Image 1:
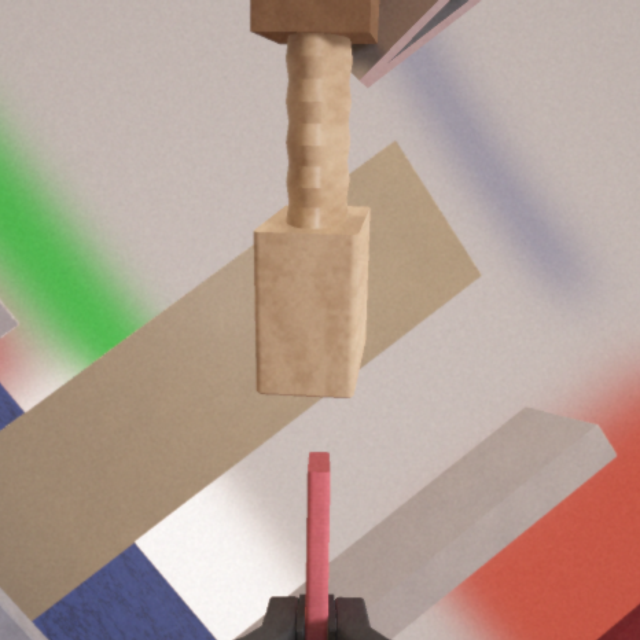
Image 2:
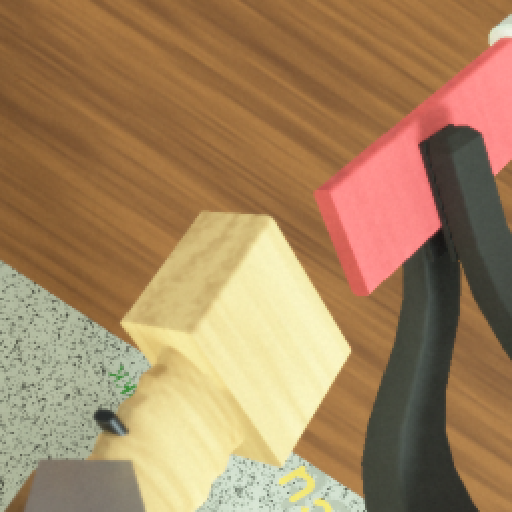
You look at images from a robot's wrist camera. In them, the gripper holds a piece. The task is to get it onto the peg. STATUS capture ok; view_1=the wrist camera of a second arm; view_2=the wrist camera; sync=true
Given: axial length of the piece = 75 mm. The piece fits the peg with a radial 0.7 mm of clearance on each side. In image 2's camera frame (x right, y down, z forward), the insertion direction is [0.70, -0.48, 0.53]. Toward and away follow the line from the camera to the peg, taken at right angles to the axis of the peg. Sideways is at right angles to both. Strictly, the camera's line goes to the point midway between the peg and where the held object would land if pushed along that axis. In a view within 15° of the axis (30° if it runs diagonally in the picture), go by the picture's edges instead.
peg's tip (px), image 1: x=319, y=461
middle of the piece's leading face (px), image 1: x=316, y=364
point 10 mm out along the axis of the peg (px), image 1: x=320, y=393
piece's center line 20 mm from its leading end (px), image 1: x=317, y=226
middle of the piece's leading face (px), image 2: x=277, y=281
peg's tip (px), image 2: x=341, y=243
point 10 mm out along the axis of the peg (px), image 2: x=302, y=278
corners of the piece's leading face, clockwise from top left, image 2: x=199, y=209, x=272, y=214, x=354, y=351, x=282, y=339
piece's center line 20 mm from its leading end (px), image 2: x=206, y=389
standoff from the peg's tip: 14.1 mm
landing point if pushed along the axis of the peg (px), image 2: x=333, y=232
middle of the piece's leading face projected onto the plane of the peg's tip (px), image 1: x=314, y=458
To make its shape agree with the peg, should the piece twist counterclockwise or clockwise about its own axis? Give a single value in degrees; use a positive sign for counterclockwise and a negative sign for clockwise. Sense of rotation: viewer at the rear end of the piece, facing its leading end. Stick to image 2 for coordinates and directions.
+6
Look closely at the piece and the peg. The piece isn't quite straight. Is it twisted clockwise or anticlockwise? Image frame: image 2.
clockwise
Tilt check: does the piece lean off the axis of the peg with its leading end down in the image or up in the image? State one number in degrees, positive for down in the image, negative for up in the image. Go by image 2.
-13
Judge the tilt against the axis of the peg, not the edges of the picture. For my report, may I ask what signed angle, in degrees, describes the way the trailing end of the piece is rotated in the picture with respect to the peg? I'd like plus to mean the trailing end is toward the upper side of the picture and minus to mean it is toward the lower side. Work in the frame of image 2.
-13°
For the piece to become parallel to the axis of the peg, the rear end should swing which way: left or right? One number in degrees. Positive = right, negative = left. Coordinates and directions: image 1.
0
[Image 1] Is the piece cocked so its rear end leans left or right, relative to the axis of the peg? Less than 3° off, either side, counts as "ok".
ok
